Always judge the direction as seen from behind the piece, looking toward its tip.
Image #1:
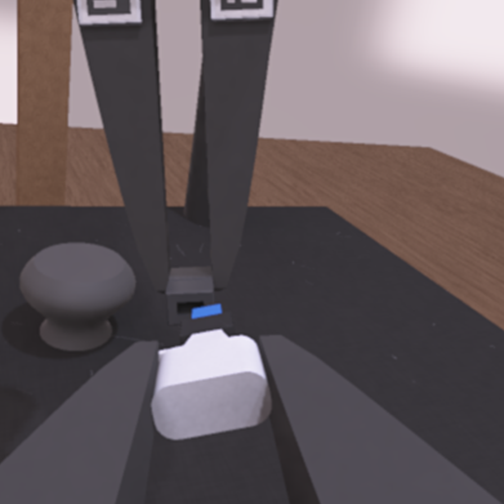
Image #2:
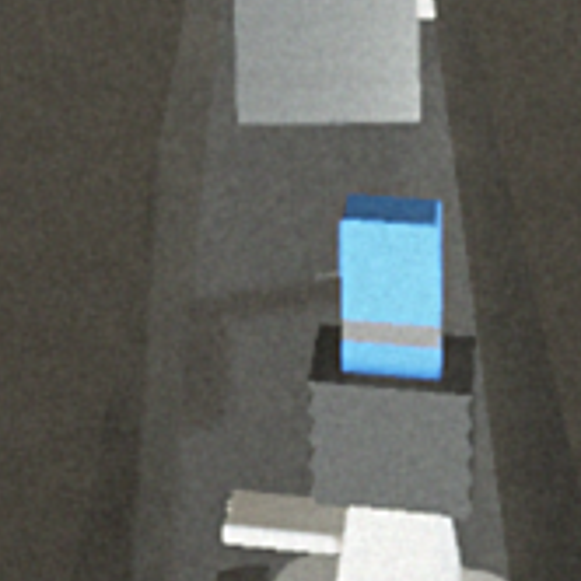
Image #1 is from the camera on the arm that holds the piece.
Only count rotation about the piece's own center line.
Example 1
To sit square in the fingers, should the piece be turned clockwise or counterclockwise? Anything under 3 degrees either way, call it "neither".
clockwise
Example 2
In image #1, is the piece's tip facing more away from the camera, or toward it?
away
